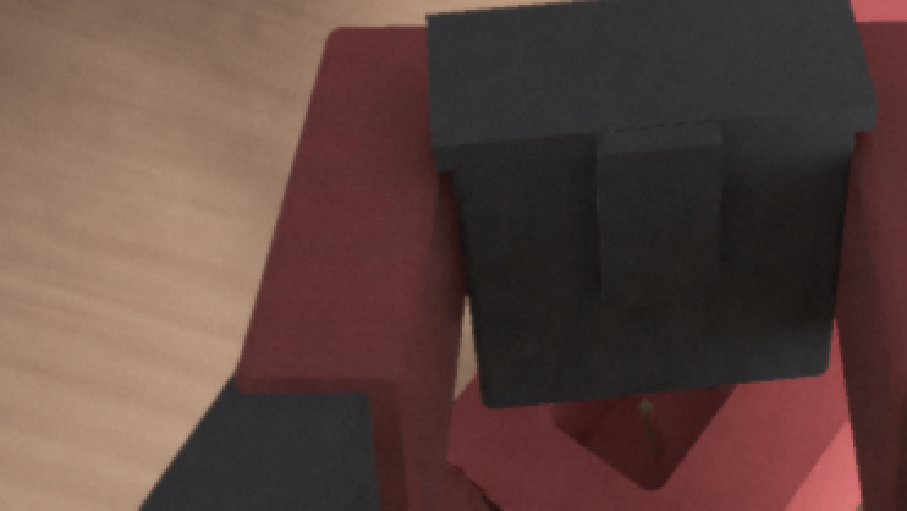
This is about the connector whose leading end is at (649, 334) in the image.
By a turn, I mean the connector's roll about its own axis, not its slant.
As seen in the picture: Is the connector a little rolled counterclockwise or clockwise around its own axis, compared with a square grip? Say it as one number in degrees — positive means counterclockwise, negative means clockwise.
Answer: 6.2

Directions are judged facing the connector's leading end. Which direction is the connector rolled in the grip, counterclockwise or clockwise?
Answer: Clockwise

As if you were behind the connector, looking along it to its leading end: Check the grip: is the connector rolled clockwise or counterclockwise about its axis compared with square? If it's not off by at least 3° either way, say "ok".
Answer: Counterclockwise

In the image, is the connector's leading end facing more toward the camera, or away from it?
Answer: Away

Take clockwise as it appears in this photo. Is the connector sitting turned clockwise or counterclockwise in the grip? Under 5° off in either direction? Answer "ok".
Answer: Counterclockwise
